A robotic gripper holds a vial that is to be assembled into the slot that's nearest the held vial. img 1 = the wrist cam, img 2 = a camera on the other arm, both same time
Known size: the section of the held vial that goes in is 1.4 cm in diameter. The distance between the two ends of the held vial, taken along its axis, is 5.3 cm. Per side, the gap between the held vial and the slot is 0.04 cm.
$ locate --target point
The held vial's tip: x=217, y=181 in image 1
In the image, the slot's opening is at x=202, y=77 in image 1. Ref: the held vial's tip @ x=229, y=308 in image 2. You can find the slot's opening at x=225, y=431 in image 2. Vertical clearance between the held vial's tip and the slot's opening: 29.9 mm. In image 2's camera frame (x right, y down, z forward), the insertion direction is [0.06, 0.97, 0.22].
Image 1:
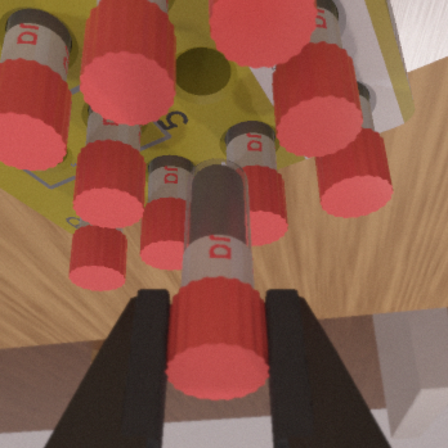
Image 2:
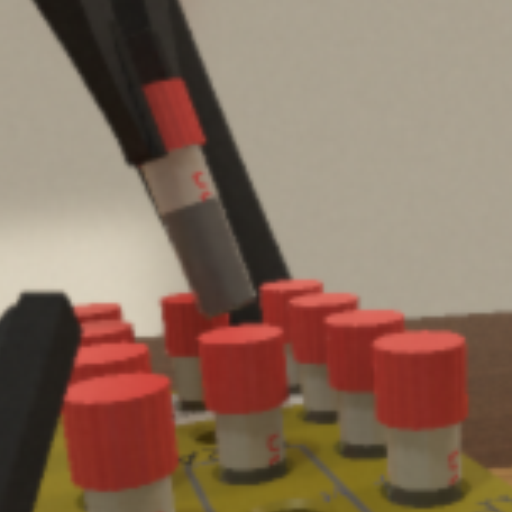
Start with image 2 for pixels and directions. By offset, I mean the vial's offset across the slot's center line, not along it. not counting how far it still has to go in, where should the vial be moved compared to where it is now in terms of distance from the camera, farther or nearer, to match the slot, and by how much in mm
nearer, 2.2 mm
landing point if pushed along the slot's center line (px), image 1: x=214, y=86
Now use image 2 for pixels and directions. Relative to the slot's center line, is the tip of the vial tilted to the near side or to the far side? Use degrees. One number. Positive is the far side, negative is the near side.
-4
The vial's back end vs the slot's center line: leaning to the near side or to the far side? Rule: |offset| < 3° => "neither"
far side
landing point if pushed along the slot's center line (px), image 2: x=240, y=426
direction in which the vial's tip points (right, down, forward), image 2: [0.33, 0.92, 0.19]
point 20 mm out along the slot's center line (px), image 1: x=202, y=140
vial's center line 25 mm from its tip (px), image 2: x=190, y=209
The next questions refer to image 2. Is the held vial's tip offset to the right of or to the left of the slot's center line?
right
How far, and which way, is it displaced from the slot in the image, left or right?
3.7 mm right
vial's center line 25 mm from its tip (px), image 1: x=217, y=257
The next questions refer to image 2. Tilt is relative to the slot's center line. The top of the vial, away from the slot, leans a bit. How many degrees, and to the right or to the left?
15° to the left
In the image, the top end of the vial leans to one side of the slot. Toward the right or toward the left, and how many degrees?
Toward the left, 15°
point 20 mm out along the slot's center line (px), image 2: x=217, y=352
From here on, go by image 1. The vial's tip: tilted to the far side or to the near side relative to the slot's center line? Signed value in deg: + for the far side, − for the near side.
16
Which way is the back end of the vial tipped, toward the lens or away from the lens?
Toward the lens
